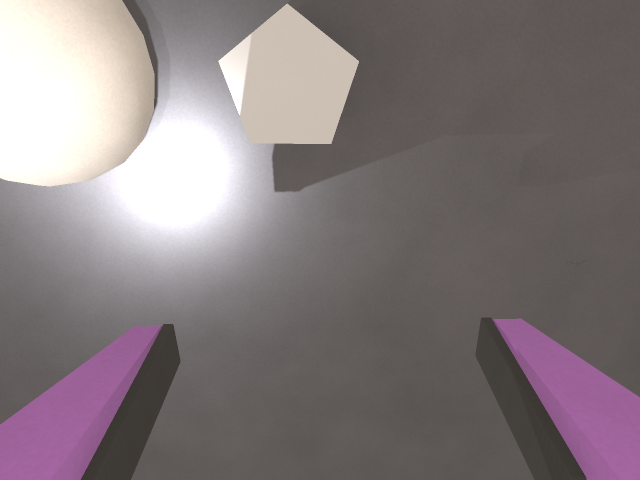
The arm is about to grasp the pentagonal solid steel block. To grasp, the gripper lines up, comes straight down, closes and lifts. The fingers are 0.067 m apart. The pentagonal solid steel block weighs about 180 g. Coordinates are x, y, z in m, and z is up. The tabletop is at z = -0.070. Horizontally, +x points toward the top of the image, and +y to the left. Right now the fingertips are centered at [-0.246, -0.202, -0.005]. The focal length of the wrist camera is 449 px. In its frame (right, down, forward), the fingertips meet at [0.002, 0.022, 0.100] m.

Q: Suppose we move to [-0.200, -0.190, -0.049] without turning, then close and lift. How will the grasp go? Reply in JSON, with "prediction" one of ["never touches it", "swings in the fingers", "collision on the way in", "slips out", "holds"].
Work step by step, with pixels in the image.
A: Open fingertips: [154, 98] and [403, 92]
Their height above the table: 0.021 m
Way in: clear.
The fingers overlap it by 0.009 m from their tips.
Width at the pads: 0.031 m
Once gripped, the pads press on it about 20° from head-on.
Weight: about 180 g
Center of mass: [292, 79], 0.003 m horizontally from the middle of where it's gripped
The pads can hold that.
Answer: {"prediction": "holds"}

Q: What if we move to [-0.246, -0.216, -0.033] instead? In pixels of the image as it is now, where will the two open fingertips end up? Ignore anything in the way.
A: [256, 279] and [495, 274]

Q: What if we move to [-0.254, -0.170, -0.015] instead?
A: [64, 342] and [330, 336]
